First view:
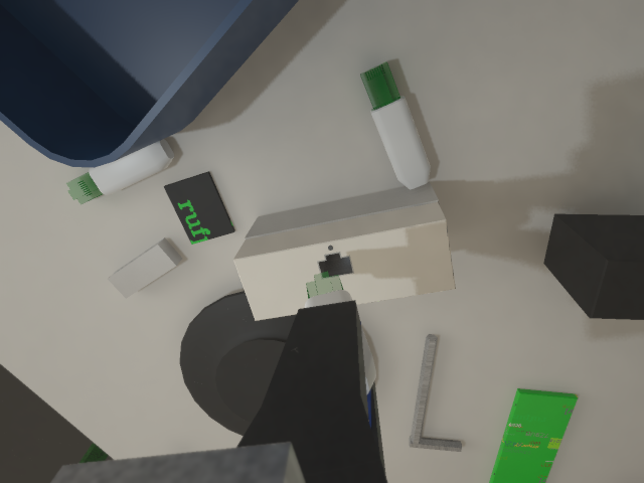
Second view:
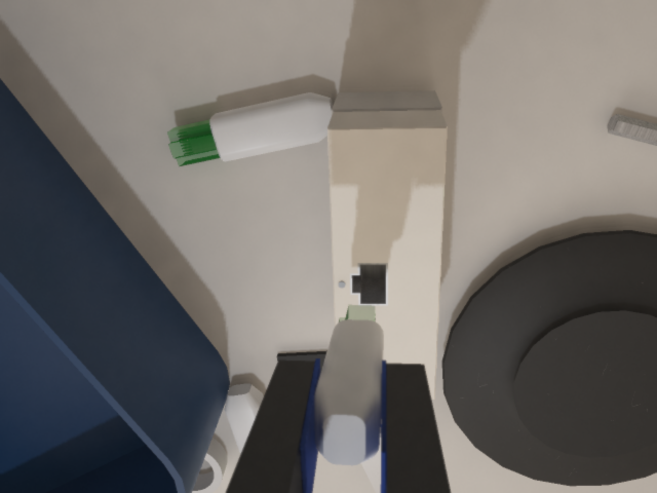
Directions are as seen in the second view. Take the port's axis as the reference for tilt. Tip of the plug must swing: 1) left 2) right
1
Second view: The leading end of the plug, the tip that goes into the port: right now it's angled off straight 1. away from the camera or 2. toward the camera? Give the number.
1
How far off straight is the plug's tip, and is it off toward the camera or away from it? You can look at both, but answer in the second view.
11°, away from the camera
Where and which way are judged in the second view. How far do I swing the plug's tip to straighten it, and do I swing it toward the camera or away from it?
11°, toward the camera
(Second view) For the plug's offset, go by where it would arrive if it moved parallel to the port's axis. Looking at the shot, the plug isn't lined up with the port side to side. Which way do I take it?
Right
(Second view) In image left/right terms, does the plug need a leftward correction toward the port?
No
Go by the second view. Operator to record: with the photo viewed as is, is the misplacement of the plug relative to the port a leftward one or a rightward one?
Leftward
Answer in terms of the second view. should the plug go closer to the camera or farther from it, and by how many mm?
closer to the camera, 2.5 mm
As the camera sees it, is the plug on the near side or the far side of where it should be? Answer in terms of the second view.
the far side
